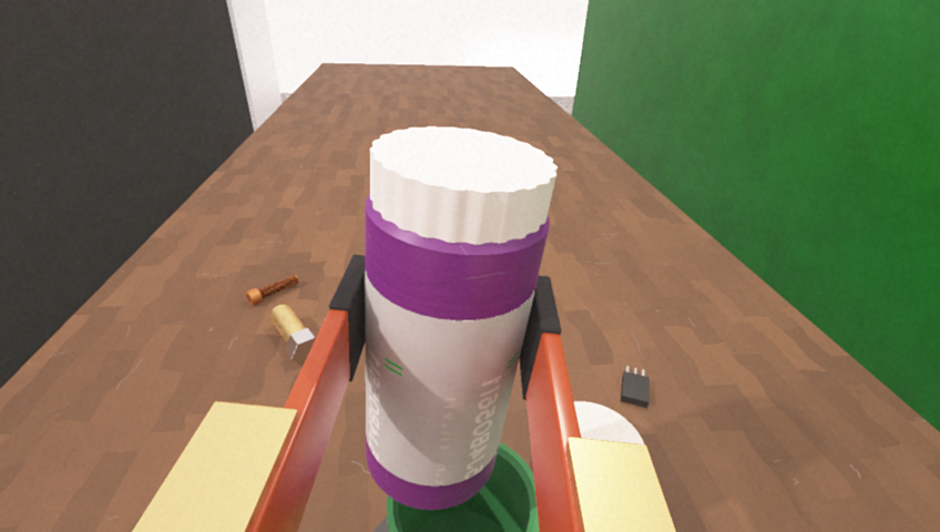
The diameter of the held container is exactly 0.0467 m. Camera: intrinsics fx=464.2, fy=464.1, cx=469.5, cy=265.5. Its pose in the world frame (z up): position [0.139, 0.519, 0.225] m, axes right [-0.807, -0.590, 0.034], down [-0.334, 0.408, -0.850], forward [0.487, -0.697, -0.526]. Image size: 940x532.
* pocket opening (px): [464, 497]
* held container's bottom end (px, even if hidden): [431, 450]
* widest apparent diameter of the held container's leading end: 117 px
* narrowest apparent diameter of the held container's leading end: 102 px
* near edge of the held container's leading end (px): [428, 507]
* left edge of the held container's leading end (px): [372, 447]
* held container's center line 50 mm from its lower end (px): [443, 347]
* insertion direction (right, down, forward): [-0.03, 0.85, 0.53]
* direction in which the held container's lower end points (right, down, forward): [-0.12, 0.84, 0.53]
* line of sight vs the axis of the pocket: 32°
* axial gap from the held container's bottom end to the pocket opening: 17.1 mm
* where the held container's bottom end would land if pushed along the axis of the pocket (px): [431, 479]

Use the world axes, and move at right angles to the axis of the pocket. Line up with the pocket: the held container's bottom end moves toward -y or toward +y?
-y

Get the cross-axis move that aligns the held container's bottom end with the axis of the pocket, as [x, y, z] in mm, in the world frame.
[-14.6, -1.7, 0.0]

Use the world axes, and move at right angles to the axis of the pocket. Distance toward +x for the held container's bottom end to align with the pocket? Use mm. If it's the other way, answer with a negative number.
-14.6

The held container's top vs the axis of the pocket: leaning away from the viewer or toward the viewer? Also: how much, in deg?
0°

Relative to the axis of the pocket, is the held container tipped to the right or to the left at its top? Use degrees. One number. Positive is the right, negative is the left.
5

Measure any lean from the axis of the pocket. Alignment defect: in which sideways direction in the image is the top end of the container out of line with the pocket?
Right

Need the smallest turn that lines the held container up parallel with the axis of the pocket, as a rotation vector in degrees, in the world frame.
[-3, 4, 0]

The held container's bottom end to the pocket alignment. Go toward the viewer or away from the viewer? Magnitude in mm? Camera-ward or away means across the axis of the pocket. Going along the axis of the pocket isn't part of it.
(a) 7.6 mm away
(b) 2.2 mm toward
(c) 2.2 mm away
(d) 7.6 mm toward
d
